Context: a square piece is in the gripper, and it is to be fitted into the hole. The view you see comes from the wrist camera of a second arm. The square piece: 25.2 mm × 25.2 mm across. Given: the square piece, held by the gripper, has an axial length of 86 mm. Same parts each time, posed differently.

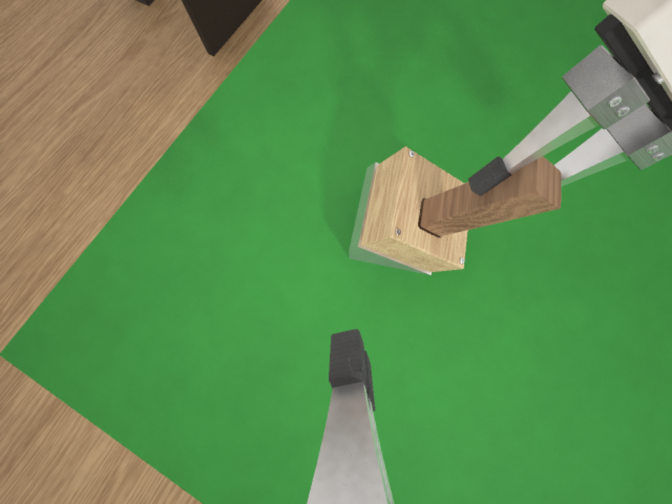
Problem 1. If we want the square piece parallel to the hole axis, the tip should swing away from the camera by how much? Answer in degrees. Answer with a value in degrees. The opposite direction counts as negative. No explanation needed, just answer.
0
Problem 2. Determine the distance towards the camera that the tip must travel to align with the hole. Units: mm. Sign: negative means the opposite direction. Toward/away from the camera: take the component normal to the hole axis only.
0.0
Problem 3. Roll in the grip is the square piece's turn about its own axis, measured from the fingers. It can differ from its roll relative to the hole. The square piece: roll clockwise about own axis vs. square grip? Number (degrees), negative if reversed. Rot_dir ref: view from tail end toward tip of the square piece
0
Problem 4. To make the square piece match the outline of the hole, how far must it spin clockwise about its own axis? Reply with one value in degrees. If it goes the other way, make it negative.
0
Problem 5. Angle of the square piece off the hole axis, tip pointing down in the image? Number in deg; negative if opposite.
0
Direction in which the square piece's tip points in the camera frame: [-0.50, 0.13, 0.86]
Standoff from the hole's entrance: 1.6 mm

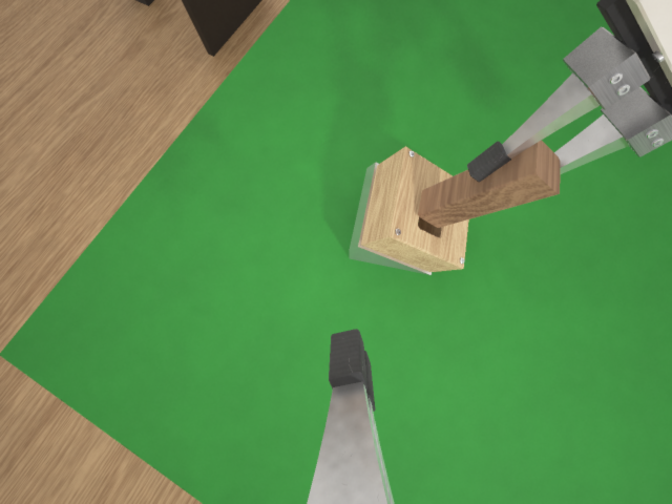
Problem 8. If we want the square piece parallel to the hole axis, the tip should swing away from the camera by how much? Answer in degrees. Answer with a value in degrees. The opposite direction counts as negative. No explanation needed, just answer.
2
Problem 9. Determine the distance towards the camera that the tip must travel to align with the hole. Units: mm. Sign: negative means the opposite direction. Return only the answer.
-1.2
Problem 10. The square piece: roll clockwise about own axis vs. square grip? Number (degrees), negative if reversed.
0
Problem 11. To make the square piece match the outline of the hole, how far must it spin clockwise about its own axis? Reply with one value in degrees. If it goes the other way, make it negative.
-3
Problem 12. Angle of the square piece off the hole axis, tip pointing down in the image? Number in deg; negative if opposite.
0
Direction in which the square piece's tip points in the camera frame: [-0.52, 0.14, 0.84]
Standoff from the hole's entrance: 3.0 mm

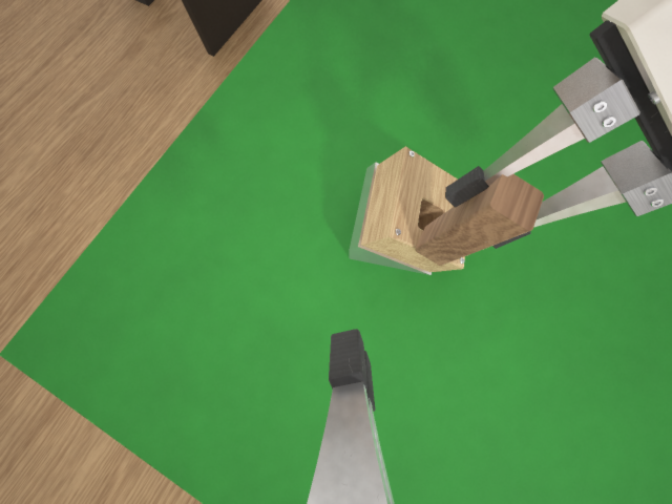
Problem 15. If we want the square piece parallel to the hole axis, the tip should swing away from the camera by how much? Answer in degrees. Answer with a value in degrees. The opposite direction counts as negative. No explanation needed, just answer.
-16
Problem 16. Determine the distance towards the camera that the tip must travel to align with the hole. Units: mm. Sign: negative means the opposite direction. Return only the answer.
-11.9
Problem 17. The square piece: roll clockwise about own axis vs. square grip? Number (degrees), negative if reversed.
-1
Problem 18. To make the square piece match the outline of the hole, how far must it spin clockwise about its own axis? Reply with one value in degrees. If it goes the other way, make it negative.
-17
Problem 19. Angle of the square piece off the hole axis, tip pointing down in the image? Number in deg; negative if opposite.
10
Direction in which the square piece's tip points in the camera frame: [-0.20, 0.24, 0.95]
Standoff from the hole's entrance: 5.3 mm

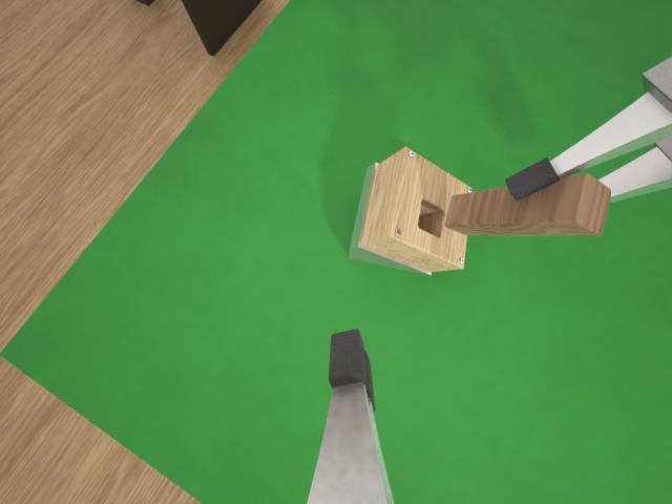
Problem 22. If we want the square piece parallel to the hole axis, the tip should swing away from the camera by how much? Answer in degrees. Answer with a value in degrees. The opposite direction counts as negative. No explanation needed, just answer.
-8
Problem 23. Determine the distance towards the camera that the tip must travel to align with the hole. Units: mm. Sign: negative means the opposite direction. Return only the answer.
4.8
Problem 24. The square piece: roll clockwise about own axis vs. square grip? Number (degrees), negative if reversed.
-9
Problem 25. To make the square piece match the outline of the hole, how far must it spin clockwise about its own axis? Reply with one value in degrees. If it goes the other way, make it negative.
3
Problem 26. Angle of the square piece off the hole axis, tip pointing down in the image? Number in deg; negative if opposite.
-9
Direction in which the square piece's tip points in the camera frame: [-0.41, -0.07, 0.91]
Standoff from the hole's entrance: 22.4 mm

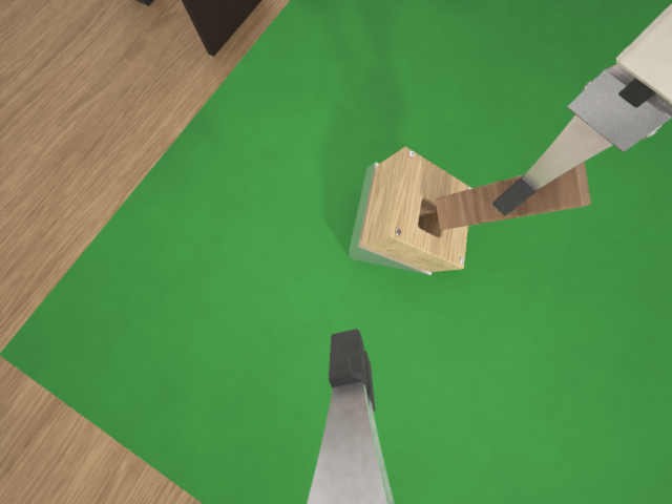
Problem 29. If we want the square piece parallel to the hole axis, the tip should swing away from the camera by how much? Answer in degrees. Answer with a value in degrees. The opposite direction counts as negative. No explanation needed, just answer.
9
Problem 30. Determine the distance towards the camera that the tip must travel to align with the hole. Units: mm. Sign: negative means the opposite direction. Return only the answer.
3.9
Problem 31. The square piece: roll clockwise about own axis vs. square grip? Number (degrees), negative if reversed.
18
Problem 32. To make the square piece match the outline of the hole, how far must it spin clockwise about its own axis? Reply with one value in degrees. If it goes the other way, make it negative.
29
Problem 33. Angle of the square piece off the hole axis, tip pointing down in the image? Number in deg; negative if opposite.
-5
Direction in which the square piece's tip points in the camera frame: [-0.64, 0.08, 0.76]
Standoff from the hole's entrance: 11.6 mm

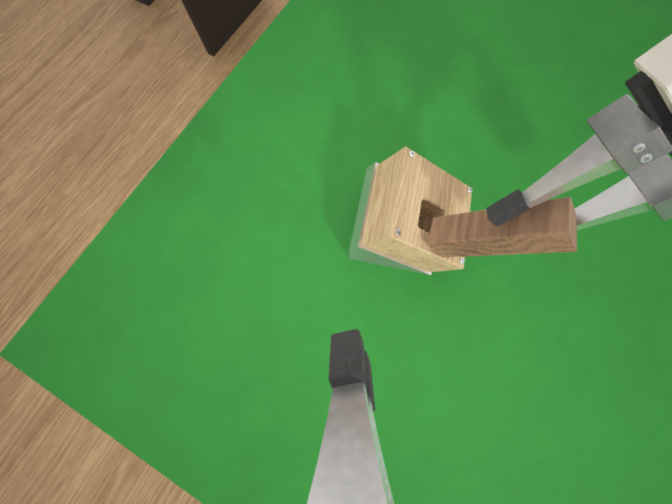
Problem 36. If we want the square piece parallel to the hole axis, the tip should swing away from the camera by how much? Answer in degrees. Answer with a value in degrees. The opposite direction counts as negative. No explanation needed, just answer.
13
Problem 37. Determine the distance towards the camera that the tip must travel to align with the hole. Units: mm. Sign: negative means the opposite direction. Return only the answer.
-4.4
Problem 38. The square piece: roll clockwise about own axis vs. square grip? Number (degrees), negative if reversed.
0
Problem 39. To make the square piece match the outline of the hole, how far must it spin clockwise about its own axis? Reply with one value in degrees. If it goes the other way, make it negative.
-6
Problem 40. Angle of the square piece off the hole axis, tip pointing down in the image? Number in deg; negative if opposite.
-8
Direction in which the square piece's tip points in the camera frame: [-0.69, 0.05, 0.72]
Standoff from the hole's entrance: 4.6 mm

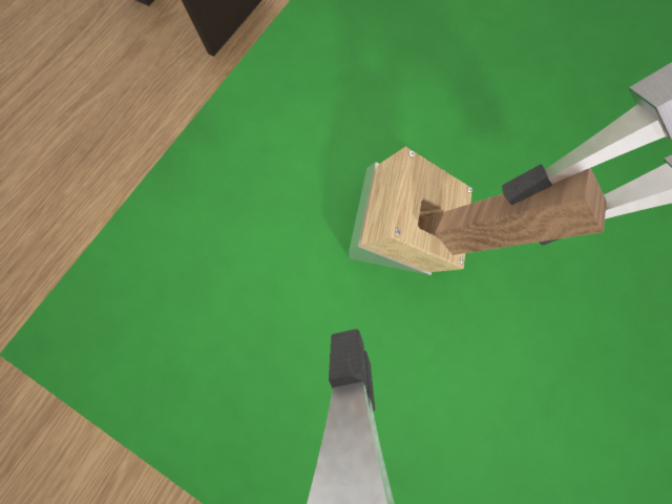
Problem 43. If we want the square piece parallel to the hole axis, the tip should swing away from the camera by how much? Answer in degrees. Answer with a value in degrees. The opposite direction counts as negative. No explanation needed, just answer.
5
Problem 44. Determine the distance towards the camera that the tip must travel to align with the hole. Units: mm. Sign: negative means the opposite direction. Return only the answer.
-9.0
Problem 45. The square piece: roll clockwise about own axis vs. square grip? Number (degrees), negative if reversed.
0
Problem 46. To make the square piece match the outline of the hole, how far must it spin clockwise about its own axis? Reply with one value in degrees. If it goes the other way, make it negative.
-22
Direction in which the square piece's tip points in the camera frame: [-0.57, 0.13, 0.81]
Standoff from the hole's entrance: 20.4 mm

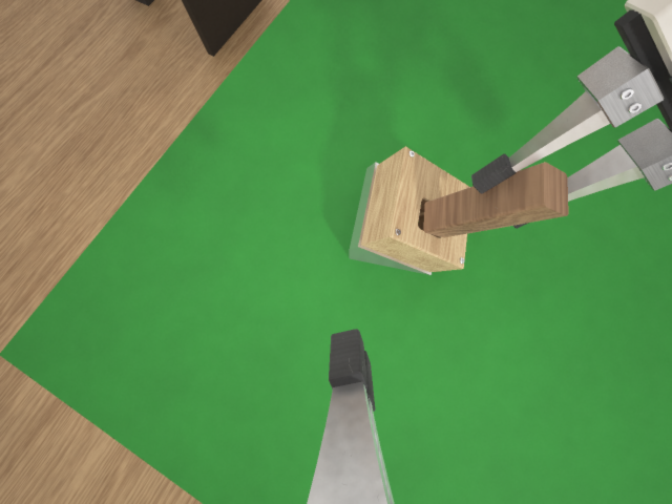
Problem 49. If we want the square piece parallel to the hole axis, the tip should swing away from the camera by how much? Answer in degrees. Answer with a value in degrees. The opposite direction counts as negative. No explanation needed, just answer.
-1
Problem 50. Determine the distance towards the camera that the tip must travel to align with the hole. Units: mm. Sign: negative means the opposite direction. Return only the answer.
-2.9
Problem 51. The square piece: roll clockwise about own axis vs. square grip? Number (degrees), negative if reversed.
-22
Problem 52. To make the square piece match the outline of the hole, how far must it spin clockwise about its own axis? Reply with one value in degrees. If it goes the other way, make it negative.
9
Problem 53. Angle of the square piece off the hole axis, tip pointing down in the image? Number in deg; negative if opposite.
-2
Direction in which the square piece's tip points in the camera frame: [-0.49, 0.09, 0.87]
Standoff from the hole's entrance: 5.6 mm
